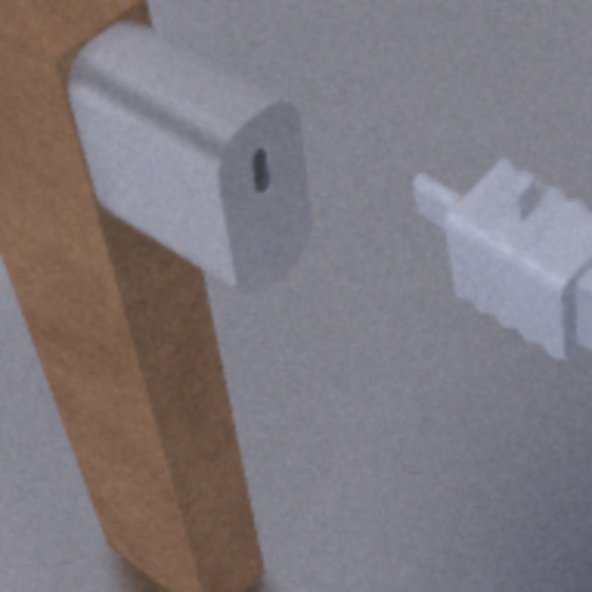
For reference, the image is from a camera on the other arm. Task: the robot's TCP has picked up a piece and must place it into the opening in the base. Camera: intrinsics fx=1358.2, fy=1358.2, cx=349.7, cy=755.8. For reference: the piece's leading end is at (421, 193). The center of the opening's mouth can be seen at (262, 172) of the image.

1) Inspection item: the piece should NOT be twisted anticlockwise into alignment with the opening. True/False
True

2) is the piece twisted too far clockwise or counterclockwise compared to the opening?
counterclockwise

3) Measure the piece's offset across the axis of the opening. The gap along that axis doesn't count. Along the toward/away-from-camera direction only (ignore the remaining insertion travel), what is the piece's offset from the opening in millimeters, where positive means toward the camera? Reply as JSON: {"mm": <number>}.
{"mm": -3}

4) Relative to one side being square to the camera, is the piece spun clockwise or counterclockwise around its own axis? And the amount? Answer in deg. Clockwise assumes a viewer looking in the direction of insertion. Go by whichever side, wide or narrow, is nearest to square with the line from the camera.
clockwise, 32.0 deg

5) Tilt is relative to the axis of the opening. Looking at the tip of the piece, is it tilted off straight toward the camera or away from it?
Away

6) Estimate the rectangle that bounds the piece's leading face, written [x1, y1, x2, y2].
[412, 172, 429, 214]

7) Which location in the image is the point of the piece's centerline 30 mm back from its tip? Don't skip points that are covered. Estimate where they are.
(570, 283)

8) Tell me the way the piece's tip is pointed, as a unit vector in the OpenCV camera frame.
[-0.71, -0.60, 0.38]

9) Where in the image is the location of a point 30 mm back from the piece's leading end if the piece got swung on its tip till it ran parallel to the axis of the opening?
(577, 278)

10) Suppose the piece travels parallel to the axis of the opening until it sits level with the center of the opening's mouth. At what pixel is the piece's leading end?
(295, 125)

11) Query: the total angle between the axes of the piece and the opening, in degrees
3.0 deg
